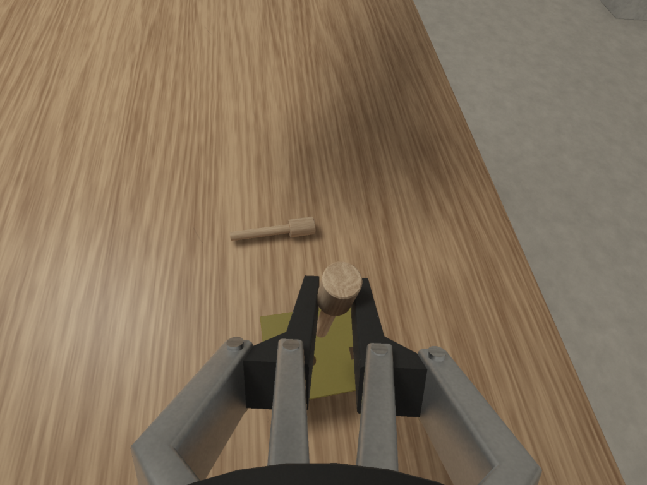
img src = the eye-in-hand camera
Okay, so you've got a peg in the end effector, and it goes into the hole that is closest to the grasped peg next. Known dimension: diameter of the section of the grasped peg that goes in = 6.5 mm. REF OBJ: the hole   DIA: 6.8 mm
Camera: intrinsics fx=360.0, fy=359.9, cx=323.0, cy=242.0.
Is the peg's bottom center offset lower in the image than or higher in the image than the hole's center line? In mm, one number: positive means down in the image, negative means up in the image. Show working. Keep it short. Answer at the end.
Bottom at [320, 330], hole at [310, 360]
Gap along the axis ≈ 37.4 mm
Pushed straight in, it lands at [313, 348]
Its miss has a component of 11.4 px up in the image
Scale that way ≈ 1.81 px/mm
Offset = 11.4 / 1.81 = 6.3 mm
Answer: -6.3
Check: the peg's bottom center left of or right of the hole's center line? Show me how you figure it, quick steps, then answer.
Bottom at [320, 330], hole at [310, 360]
Gap along the axis ≈ 37.4 mm
Pushed straight in, it lands at [313, 348]
Its miss has a component of 2.8 px right
Scale that way ≈ 1.76 px/mm
Offset = 2.8 / 1.76 = 1.6 mm
Answer: right
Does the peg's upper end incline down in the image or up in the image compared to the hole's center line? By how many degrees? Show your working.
Bottom at [320, 330]
50 mm back along its center line: [337, 292]
If it were straight, that would be at [337, 292]
The difference has a component of 0.0 px down in the image
At about 2.6 px/mm, that's 0.0 / 2.6 = 0.0 mm
Its upper end leans asin(0.0 / 50) = 0° that way
Answer: 0°
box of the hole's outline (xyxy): [304, 354, 316, 366]
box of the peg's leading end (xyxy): [314, 324, 327, 337]
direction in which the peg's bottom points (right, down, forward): [-0.12, 0.49, 0.86]
